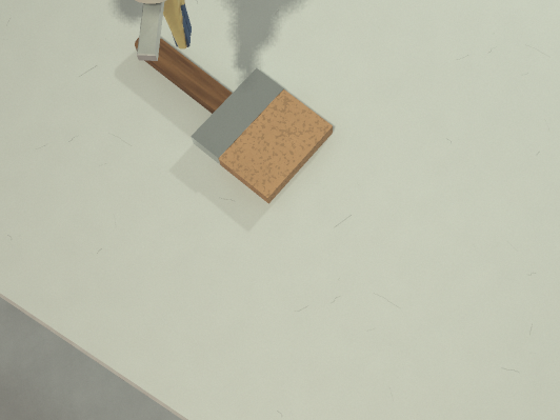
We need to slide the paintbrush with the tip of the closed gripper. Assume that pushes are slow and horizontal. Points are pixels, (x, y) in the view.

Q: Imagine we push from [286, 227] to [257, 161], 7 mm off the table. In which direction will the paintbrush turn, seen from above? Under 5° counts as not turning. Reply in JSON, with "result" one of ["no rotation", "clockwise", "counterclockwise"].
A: {"result": "no rotation"}
